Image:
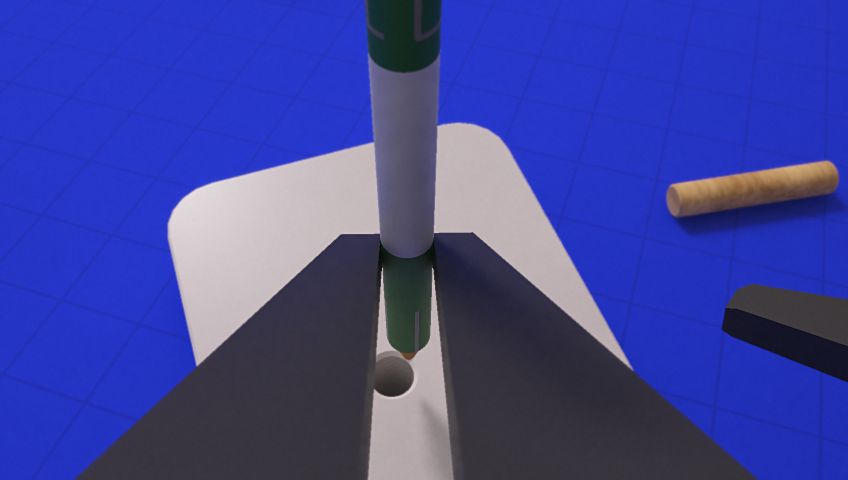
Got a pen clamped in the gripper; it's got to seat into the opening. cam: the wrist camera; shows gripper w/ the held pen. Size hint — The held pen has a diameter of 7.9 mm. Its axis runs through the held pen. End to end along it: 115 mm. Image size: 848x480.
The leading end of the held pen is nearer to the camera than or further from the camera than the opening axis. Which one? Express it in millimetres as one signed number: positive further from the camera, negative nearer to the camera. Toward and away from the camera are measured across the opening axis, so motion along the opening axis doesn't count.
0.1

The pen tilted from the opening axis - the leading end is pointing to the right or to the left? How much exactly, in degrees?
right, 1°

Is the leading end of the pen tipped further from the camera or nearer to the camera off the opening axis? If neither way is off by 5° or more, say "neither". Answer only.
neither
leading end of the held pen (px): (408, 360)
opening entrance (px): (391, 374)
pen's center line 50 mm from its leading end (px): (406, 203)
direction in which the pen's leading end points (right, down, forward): [0.00, 0.56, 0.83]
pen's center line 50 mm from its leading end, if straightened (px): (414, 200)
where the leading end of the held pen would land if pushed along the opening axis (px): (408, 374)
